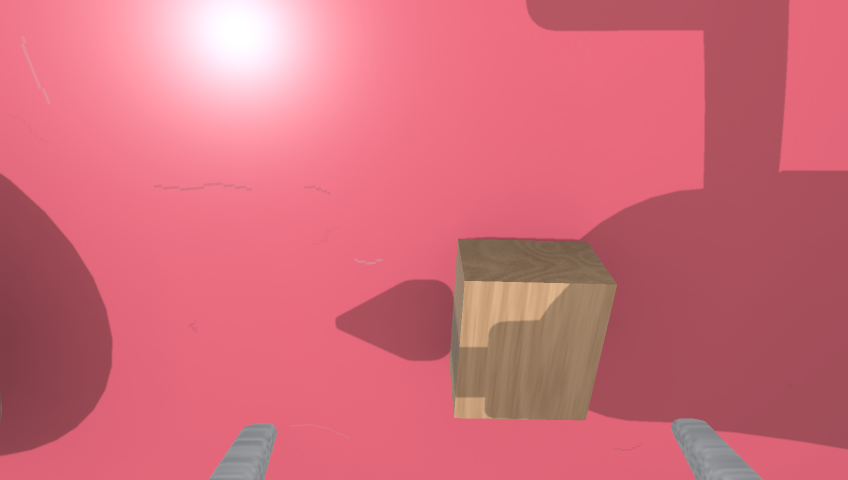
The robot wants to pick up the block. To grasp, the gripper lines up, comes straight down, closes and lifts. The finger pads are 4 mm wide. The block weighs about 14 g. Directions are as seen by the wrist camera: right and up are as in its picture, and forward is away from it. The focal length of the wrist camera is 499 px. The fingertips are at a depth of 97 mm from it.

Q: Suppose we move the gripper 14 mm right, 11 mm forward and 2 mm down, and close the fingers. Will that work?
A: No.

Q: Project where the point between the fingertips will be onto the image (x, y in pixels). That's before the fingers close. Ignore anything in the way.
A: [536, 418]

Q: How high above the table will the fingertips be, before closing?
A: 27 mm

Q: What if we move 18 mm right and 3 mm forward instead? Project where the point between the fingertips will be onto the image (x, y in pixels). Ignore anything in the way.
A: [561, 422]

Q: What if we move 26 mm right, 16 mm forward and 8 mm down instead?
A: [581, 438]

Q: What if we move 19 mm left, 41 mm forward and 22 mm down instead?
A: [390, 452]
